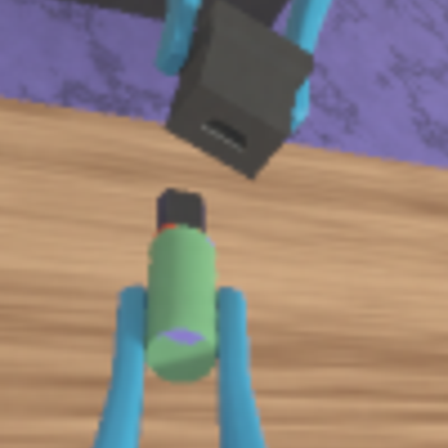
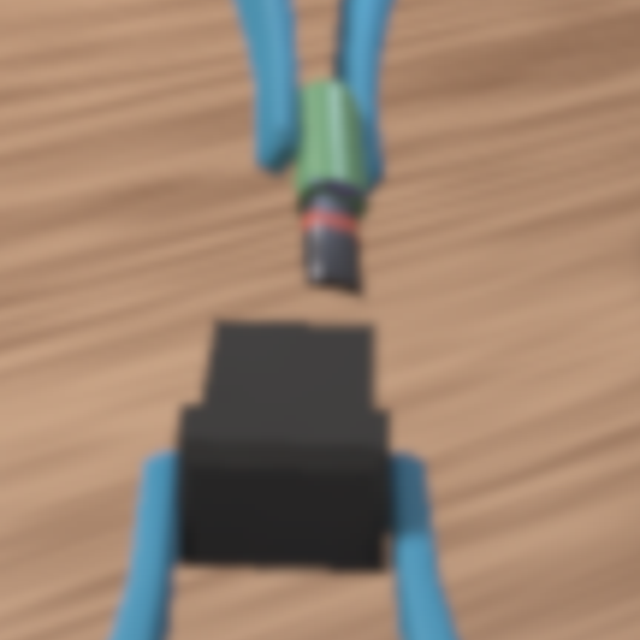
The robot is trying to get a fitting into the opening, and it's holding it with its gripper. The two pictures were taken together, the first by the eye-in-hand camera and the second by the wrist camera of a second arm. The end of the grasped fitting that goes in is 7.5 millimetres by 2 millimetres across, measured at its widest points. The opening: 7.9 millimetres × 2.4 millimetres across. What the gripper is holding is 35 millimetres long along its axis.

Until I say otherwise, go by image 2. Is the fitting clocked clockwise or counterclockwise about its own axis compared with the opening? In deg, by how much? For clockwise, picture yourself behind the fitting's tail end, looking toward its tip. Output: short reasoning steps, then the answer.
Across its tip, its midline runs from [307, 279] to [366, 292]
Matched to the opening, that would run from [306, 286] to [367, 285]
So it's rolled about 18° counterclockwise
Final answer: Counterclockwise, 18°
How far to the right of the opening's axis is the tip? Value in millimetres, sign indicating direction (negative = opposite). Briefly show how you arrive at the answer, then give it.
Tip at [337, 286], opening at [294, 367]
Gap along the axis ≈ 17.5 mm
Pushed straight in, it lands at [332, 374]
Its miss has a component of 38.2 px right
Scale that way ≈ 9.35 px/mm
Offset = 38.2 / 9.35 = 4.1 mm
Final answer: 4.1
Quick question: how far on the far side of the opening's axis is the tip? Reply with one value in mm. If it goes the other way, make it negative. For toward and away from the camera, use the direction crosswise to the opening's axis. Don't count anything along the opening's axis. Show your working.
Image 2: tip at [337, 286], opening at [294, 367]
Image 1: tip at [183, 196], opening at [226, 133]
Let g be the gap along the axis, d the offset away from image 2's camera, and s the offset to the right in image 2
s ≈ 4.1 mm
In image 2 it looks 9.6 mm out along the axis: 0.57 g - 0.82 d + 0.02 s = 9.6
In image 1 it looks 10.5 mm out along the axis: 0.64 g + 0.74 d - 0.23 s = 10.5
Solving: g = 17.4 mm, d = 0.5 mm
Final answer: 0.5
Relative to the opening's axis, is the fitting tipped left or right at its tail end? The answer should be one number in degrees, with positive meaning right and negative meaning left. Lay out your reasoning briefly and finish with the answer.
Tip at [337, 286]
30 mm back along its center line: [327, 126]
If it were straight, that would be at [343, 166]
The difference has a component of 18.7 px left
At about 7.45 px/mm, that's 18.7 / 7.45 = 2.5 mm
Its tail end leans asin(2.5 / 30) = 5° that way, so its tip points right
Final answer: -5
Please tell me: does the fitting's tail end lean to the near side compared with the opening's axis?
Yes
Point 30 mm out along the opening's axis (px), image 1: [194, 267]
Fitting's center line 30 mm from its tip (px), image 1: [181, 330]
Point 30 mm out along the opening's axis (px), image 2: [307, 226]
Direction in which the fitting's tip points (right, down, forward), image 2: [0.02, 0.51, -0.86]
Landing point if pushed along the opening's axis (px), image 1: [202, 123]
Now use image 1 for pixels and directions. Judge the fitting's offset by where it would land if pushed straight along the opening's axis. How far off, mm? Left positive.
4.0 mm
